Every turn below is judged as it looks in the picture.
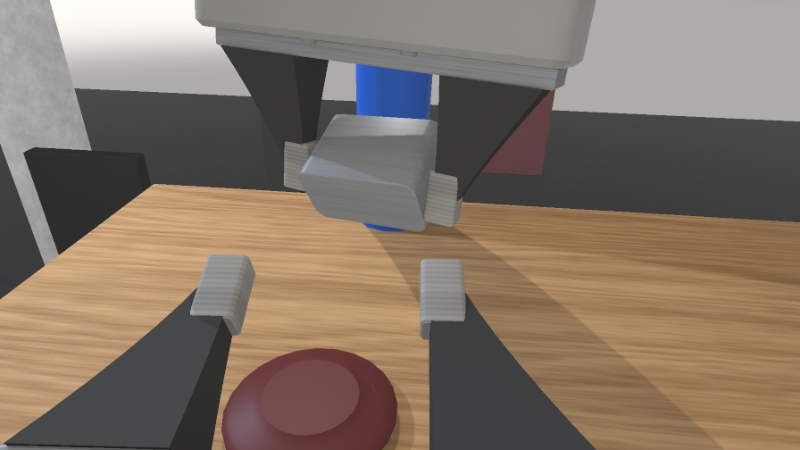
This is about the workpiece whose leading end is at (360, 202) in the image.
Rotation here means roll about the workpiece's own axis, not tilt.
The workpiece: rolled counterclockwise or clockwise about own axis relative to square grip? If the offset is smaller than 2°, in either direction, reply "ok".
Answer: counterclockwise
